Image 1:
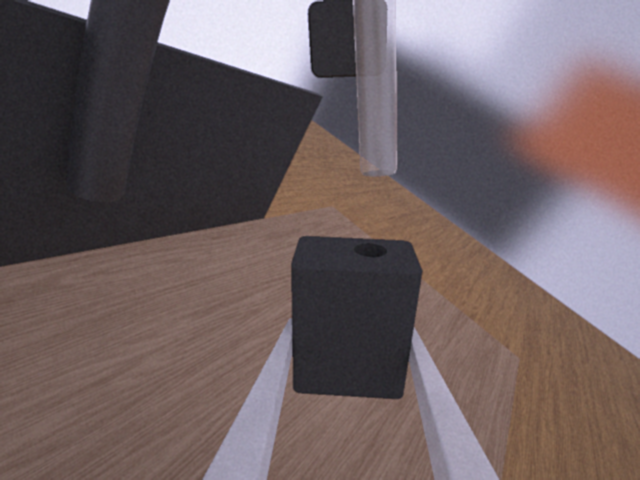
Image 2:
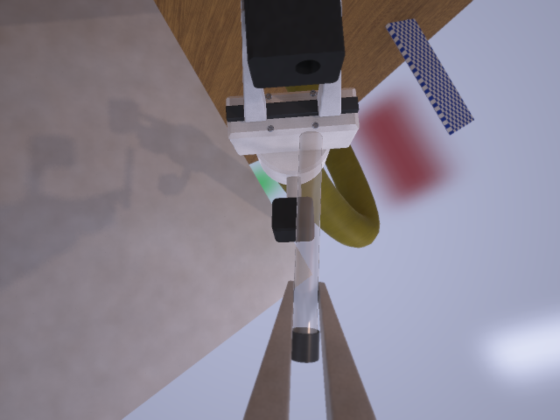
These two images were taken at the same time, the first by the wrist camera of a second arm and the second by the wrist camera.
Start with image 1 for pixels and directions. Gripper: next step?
Tilt the grasped vial's rear end 6 deg right, pivoting on its leading end. Shift the grasped vial 6.7 mm to the far side. Then push it straight in.
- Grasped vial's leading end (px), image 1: (378, 173)
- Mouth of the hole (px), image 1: (370, 250)
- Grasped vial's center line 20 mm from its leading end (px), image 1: (376, 94)
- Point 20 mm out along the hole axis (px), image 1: (375, 189)
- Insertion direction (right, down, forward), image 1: [-0.03, 0.91, 0.41]
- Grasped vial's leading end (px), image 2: (311, 135)
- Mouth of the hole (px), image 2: (307, 67)
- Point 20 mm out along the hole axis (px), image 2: (311, 114)
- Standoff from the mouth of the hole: 26.4 mm
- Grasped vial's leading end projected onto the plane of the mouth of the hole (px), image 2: (306, 76)
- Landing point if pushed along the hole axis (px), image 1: (371, 259)
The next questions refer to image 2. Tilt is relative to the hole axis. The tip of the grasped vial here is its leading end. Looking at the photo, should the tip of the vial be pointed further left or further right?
It should be pointed further left.
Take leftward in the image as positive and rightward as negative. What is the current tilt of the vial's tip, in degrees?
-6°
